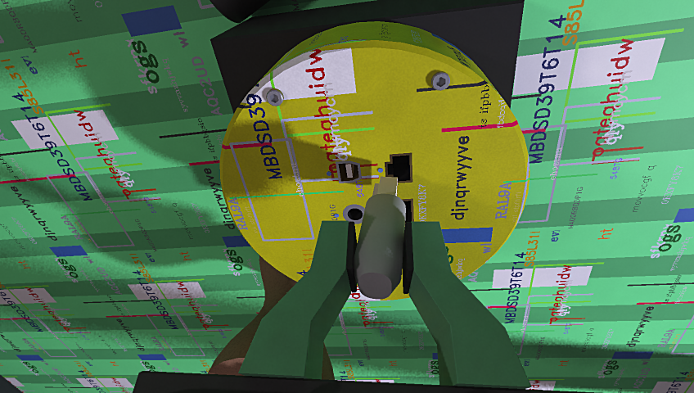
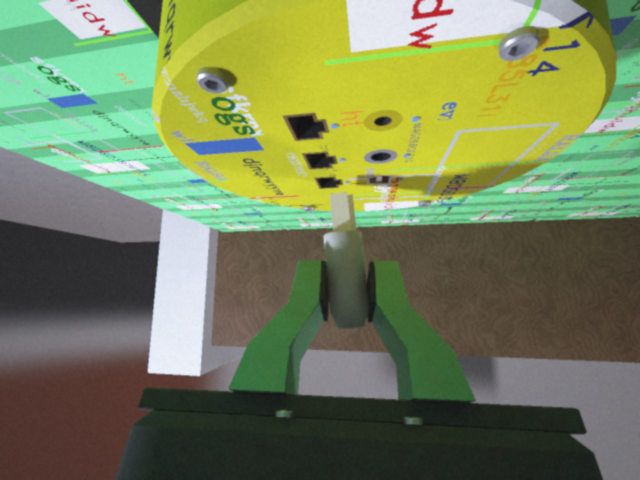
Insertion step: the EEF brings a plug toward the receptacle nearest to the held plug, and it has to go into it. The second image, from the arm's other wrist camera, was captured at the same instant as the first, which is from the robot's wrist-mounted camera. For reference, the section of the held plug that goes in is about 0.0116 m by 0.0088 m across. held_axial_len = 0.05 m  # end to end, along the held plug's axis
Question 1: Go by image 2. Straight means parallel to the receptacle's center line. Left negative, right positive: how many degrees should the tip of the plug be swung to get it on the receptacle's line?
5°
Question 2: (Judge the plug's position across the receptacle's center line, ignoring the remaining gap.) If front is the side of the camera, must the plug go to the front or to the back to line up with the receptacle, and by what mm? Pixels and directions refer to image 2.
To the back, 5.0 mm.
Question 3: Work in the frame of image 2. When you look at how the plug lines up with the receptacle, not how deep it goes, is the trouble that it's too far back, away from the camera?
No
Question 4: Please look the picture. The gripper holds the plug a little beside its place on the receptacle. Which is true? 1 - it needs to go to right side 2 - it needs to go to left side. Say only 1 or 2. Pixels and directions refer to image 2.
2
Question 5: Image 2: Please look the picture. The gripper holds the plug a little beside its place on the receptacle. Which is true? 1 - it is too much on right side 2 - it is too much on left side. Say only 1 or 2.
1
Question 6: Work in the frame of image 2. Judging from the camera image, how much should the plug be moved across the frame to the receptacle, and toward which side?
4.8 mm toward the left
